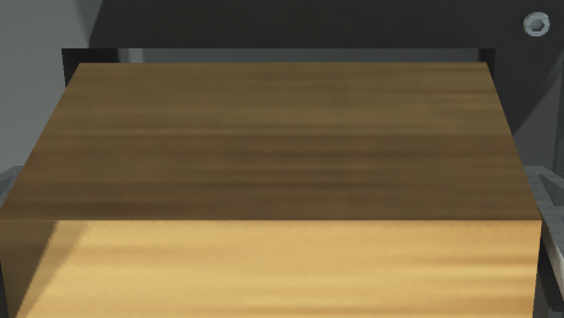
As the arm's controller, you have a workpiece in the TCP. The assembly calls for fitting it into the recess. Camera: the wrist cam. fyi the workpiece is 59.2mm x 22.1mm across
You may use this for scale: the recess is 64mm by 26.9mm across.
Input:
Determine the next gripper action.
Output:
It's lined up and straight, so push it straight in.
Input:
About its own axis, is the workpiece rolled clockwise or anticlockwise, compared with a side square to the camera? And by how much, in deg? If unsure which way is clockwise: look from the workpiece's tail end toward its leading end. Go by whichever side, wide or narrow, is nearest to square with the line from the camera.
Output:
Anticlockwise, 5°
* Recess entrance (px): (280, 128)
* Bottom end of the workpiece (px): (284, 129)
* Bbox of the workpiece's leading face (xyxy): [79, 62, 486, 192]
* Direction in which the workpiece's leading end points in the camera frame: [0.00, -0.37, 0.93]
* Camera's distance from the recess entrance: 14.9 cm
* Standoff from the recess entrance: 2 mm
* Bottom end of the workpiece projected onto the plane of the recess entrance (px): (284, 122)
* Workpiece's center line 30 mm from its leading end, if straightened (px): (274, 252)
